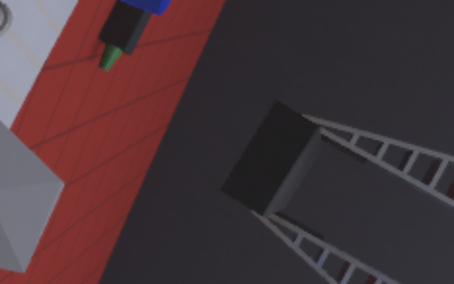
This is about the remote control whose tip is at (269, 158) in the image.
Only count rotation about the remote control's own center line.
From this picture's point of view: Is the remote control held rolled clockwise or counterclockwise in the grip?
clockwise
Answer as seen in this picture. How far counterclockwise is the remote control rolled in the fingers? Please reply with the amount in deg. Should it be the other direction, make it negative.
-3
